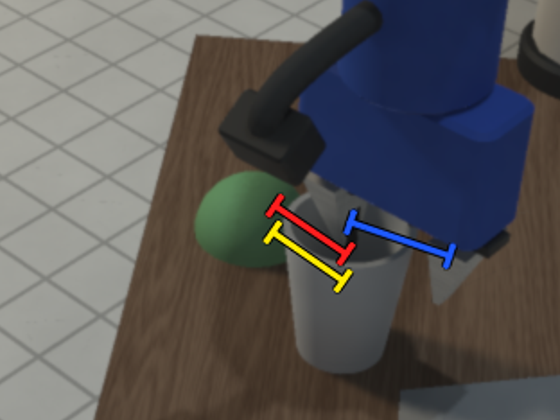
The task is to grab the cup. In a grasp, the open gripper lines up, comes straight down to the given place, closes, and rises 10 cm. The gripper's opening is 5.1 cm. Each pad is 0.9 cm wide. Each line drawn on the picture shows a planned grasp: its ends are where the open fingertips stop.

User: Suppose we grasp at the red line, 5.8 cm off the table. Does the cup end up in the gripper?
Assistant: Yes
